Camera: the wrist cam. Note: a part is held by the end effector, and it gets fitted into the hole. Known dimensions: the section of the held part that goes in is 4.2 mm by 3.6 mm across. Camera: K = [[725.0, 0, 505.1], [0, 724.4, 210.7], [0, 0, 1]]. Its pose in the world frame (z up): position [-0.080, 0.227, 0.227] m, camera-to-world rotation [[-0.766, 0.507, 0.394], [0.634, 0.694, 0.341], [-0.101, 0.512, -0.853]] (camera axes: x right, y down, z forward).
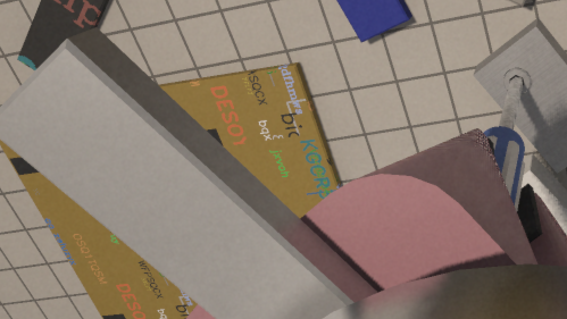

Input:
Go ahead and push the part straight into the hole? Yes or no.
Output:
Yes. It's lined up and straight, so slide it straight in.

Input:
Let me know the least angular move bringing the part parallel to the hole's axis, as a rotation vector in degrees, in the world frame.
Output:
[0, 0, 0]

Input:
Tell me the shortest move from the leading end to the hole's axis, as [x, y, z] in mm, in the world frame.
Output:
[0.0, 0.0, 0.0]

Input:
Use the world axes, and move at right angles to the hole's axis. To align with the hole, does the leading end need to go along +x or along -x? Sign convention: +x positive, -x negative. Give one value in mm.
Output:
0.0
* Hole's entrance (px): [516, 82]
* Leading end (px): [516, 82]
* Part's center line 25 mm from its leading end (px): [509, 114]
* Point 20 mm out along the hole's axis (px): [510, 107]
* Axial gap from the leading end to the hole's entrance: 0.2 mm
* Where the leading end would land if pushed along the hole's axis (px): [516, 82]
